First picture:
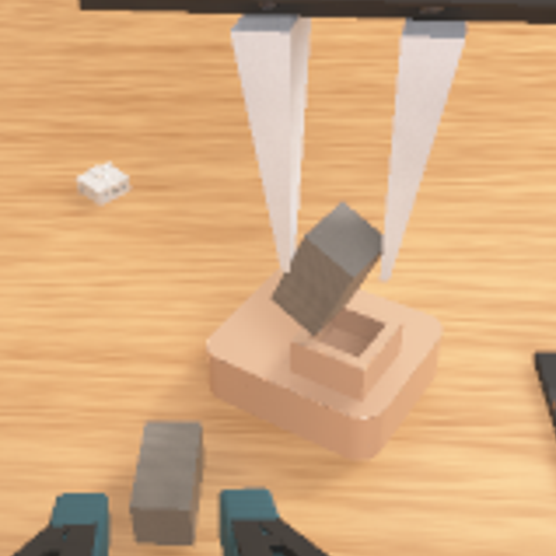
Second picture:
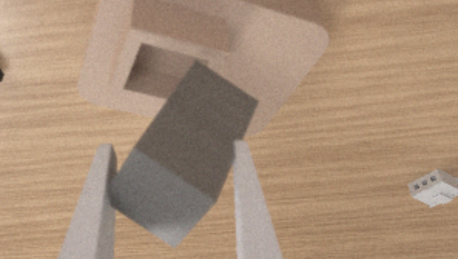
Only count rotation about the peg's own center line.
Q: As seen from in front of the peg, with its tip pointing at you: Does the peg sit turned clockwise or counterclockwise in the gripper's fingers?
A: Counterclockwise
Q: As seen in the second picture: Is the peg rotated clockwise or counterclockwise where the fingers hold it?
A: Clockwise
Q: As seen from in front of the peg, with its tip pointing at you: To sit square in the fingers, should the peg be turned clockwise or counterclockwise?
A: Clockwise
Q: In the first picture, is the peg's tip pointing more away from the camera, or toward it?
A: Away
